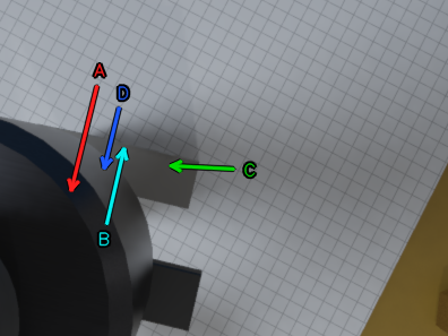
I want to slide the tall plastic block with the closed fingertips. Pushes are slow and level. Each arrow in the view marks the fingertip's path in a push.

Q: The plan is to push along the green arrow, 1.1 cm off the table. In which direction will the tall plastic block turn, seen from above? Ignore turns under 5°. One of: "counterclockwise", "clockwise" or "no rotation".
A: no rotation
